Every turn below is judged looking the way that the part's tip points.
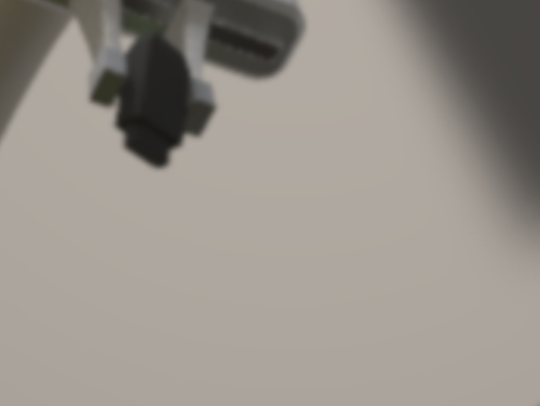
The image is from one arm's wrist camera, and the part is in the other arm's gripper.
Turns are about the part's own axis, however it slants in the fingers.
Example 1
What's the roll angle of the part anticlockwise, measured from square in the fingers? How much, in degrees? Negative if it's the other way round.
26
